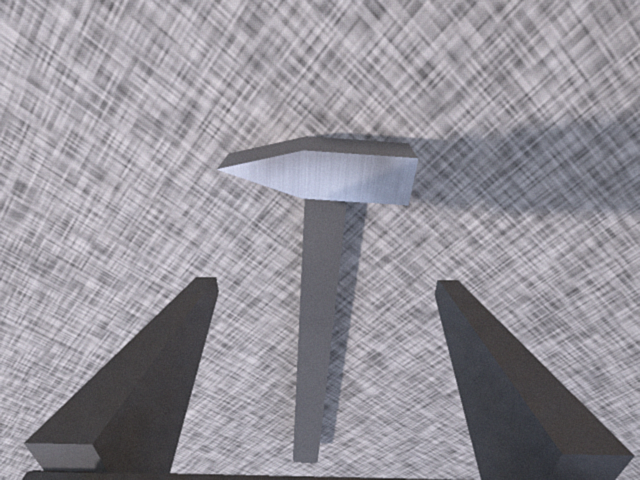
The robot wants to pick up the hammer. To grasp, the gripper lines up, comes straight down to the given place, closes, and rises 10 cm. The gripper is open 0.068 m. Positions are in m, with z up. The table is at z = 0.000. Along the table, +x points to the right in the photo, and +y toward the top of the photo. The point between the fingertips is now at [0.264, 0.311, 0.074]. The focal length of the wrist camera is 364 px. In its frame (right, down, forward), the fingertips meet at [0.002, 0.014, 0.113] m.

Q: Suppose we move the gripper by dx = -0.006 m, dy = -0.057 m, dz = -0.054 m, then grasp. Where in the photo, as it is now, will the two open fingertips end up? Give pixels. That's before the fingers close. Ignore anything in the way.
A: [249, 305] and [380, 307]

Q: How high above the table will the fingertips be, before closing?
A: 0.020 m

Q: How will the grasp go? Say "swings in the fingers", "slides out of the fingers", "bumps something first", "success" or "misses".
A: misses
